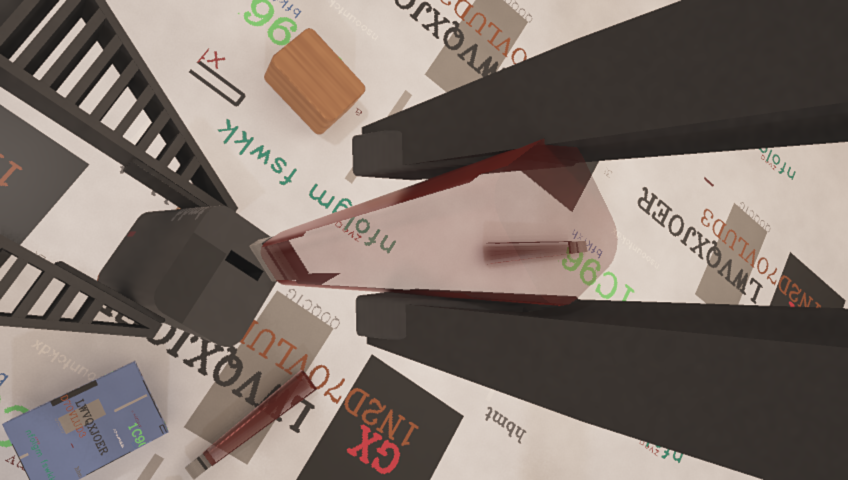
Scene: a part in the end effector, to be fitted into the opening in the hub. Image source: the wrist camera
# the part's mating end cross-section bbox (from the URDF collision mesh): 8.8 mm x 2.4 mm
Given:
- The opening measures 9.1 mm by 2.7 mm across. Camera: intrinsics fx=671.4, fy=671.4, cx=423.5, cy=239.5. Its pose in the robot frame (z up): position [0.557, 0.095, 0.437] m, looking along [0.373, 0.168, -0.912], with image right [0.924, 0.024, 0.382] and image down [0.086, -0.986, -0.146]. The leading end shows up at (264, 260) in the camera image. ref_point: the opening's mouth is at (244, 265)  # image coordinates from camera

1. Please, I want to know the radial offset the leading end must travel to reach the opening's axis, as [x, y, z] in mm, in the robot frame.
[1.2, -1.5, -0.5]
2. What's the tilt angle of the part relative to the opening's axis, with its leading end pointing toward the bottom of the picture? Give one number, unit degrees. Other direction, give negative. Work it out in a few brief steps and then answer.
Leading end at (264, 260)
50 mm back along its center line: (382, 244)
If it were straight, that would be at (401, 273)
The difference has a component of 26.5 px toward the top of the picture
At about 6.88 px/mm, that's 26.5 / 6.88 = 3.9 mm
Its back end leans asin(3.9 / 50) = 4° that way, so its leading end points toward the bottom of the picture
Final answer: 4
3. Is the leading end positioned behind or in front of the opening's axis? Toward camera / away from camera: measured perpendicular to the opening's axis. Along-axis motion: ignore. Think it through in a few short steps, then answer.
Leading end at (264, 260), opening at (244, 265)
Gap along the axis ≈ 13.9 mm
Pushed straight in, it lands at (239, 258)
Its miss has a component of 5.5 px toward the viewer
Scale that way ≈ 4.3 px/mm
Offset = 5.5 / 4.3 = 1.3 mm
Final answer: In front
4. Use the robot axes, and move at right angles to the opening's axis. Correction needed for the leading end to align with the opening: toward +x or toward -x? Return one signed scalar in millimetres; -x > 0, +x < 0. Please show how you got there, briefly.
Move toward the bottom of the picture ≈ 1.5 mm, along [-0.03, -0.99, -0.13]
Move away from the viewer ≈ 1.3 mm, along [0.97, 0.00, -0.25]
x: 1.5 × -0.03 + 1.3 × 0.97 = 1.2 mm
Final answer: -1.2
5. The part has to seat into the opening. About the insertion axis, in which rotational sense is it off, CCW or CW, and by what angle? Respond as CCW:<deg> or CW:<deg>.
CW:25
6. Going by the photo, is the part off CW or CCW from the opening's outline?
It's off 25° CW.
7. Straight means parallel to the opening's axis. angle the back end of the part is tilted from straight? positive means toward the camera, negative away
+4°
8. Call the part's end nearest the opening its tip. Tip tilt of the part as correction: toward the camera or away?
As correction, the tip should be tilted 4° toward the camera.
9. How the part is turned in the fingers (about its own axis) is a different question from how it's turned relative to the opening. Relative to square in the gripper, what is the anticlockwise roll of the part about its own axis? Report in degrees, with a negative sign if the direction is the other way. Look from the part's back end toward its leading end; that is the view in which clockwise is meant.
31
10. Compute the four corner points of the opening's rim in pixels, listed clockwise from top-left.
(231, 249), (263, 271), (257, 281), (224, 260)
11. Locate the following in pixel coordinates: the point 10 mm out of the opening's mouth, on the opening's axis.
(262, 267)
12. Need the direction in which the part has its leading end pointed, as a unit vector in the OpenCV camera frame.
[-0.54, 0.07, 0.84]
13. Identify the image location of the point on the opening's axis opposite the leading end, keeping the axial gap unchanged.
(269, 268)
